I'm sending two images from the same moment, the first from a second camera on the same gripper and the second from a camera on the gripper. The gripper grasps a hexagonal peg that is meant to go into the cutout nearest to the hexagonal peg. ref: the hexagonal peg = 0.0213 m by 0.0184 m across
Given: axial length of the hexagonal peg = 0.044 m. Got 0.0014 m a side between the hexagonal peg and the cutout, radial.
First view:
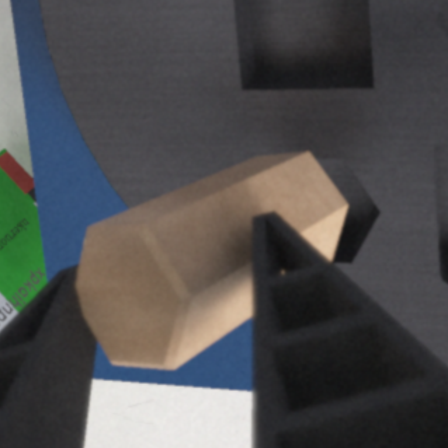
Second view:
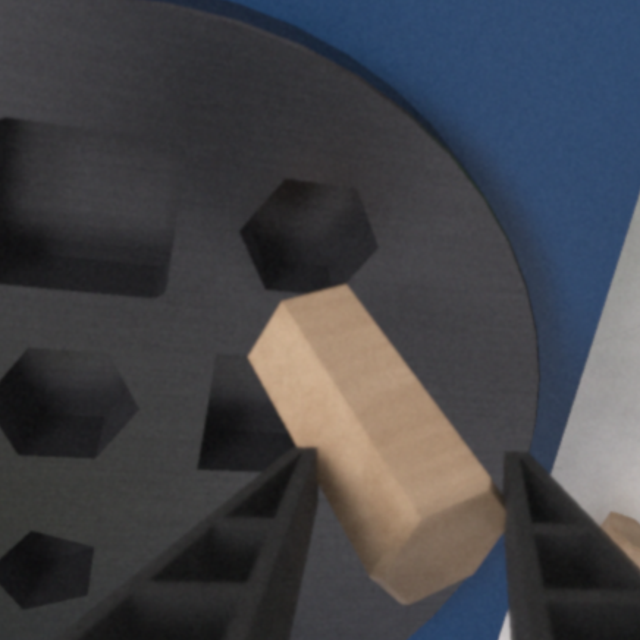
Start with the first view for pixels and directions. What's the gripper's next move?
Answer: Swing the hexagonal peg's back end 21.5° right, pivoting on its tip. Roll it 11.0° clockwise, as seen from its back end. Shift the hexagonal peg 3.7 mm right and 8.0 mm farther from the camera. Then slide it straight in.
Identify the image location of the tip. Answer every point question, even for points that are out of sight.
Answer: (296, 205)
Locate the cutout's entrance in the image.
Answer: (316, 211)
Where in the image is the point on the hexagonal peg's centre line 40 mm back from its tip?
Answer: (143, 288)
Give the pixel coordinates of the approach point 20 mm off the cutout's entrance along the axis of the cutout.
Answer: (299, 261)
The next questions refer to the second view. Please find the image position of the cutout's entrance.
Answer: (310, 239)
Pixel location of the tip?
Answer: (310, 334)
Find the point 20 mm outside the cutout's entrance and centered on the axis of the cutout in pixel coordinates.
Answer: (320, 293)
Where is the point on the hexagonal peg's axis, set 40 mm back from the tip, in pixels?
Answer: (434, 525)
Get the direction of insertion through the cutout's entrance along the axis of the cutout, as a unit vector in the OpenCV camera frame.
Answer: [-0.23, -0.36, 0.90]
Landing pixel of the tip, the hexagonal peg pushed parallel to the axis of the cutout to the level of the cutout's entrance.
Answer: (303, 284)
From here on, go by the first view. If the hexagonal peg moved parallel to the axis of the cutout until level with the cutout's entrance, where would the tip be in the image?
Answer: (311, 167)
